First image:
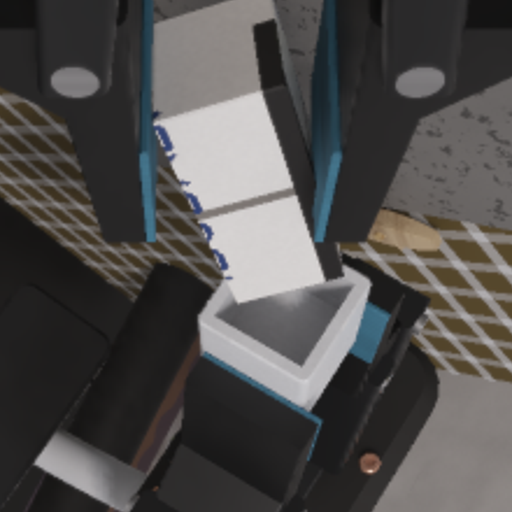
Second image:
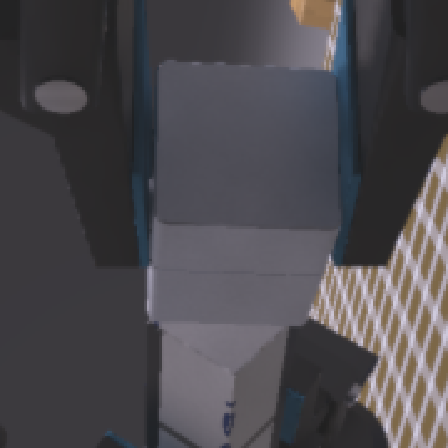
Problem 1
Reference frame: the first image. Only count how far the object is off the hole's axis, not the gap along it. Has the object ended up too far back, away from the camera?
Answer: Yes
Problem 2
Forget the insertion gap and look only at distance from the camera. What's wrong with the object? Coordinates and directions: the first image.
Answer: Too far from the camera.
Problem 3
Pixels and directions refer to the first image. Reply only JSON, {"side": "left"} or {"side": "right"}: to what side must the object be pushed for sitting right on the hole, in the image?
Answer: {"side": "right"}
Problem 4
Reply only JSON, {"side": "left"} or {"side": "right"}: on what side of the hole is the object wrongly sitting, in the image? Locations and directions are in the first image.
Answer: {"side": "left"}
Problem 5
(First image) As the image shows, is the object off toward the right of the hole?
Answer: No
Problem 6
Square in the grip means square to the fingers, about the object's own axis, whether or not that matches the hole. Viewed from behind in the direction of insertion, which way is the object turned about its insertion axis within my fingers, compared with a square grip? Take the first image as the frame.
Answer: Anticlockwise
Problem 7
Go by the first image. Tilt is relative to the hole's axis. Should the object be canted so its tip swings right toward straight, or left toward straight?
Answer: Left
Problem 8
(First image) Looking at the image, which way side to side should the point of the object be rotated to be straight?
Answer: Left
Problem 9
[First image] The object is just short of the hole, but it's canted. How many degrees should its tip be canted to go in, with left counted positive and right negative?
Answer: +16°
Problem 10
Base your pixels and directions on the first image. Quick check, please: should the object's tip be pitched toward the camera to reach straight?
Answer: No
